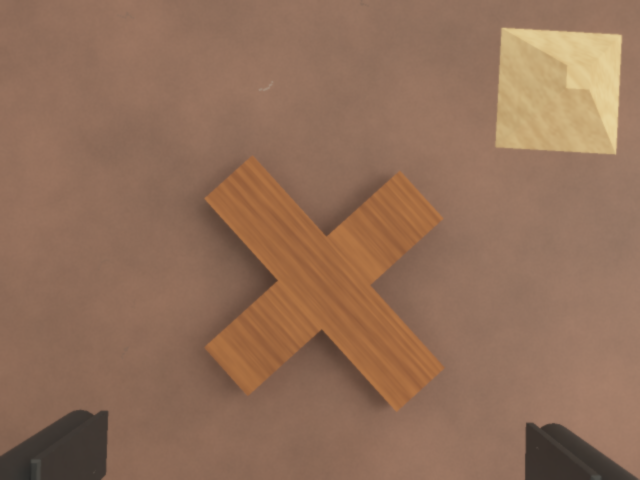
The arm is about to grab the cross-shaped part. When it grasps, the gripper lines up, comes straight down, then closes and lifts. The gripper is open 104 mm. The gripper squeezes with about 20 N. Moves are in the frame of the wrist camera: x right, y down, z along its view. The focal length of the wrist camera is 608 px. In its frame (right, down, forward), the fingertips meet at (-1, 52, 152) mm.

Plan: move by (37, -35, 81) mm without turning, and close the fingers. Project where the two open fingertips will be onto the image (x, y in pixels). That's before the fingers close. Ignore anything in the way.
(278, 280) and (550, 287)

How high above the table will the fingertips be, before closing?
7 mm

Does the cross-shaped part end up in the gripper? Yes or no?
No
